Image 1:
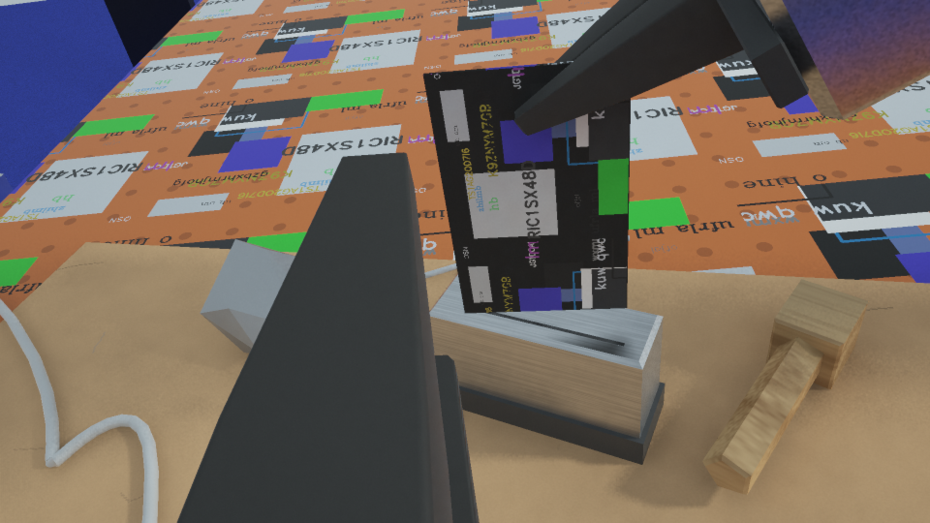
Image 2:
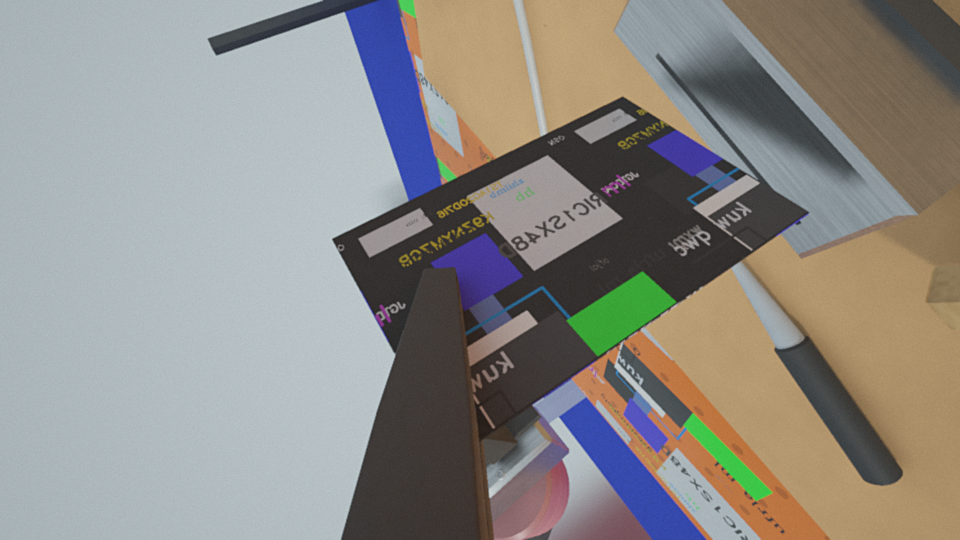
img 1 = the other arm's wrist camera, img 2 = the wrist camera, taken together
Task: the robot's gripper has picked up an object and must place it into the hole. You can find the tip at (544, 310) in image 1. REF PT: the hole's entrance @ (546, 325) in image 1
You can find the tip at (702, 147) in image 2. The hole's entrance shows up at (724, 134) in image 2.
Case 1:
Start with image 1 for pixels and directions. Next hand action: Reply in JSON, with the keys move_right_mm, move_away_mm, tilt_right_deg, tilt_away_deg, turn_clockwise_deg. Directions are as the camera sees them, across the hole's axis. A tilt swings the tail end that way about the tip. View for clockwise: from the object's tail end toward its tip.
{"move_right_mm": 0.0, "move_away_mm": 0.1, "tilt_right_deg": 0, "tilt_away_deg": 0, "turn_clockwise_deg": 21}
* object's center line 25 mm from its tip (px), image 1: (539, 251)
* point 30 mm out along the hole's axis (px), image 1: (540, 256)
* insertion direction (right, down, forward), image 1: [0.12, 0.78, 0.61]
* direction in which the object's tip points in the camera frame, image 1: [0.12, 0.78, 0.61]
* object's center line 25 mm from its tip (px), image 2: (625, 191)
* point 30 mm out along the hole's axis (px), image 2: (632, 186)
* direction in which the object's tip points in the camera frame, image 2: [0.84, -0.48, 0.26]
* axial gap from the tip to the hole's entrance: 7.3 mm
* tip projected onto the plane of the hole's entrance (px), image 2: (723, 135)
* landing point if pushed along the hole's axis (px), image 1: (545, 326)
